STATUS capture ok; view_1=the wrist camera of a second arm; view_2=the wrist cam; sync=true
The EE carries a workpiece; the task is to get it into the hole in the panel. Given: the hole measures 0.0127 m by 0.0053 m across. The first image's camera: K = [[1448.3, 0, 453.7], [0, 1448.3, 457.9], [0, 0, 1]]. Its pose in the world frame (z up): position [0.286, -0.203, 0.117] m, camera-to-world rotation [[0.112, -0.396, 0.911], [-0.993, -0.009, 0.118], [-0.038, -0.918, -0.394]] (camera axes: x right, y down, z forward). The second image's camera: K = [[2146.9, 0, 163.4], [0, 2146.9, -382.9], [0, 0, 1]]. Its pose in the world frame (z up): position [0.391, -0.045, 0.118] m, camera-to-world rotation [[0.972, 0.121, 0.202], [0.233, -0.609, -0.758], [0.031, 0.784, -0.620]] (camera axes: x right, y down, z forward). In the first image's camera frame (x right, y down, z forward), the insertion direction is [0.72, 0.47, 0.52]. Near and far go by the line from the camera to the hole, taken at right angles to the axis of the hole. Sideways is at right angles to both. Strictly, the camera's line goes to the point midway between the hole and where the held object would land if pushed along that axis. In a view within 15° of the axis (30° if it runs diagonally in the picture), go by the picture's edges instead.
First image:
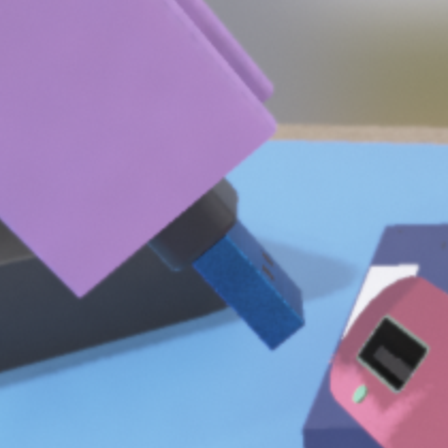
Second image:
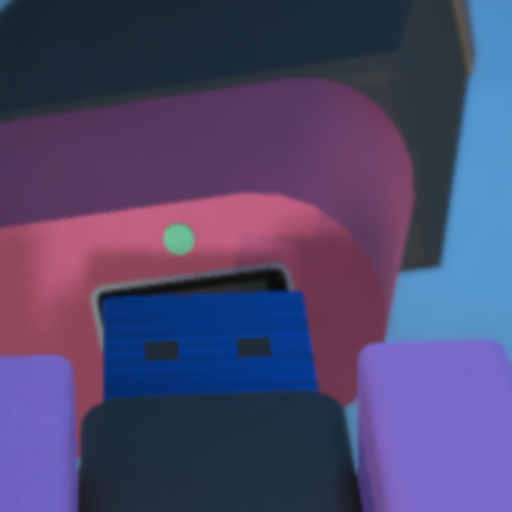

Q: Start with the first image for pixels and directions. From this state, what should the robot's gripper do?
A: Tilt the workpiece's back end 14.1° down in the image and 8.7° toward the camera, pivoting on its tip. Twist it 11.3° counterclockwise, as seen from its back end. Shift the workpiece 3.3 mm up in the image and 3.2 mm toward the camera. Then slide it straight in.
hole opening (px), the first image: [392, 353]
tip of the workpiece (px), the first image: [287, 321]
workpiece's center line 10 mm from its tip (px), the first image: [222, 247]
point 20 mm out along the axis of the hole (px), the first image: [240, 249]
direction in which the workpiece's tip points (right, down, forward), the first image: [0.61, 0.70, 0.38]
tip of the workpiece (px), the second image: [204, 324]
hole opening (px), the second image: [196, 318]
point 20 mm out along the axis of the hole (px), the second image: [136, 459]
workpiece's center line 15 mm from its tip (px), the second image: [216, 490]
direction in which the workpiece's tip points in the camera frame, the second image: [-0.03, -0.27, 0.96]
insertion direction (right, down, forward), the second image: [0.18, -0.08, 0.98]
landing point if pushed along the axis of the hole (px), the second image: [230, 260]
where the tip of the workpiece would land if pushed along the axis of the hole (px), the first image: [363, 371]
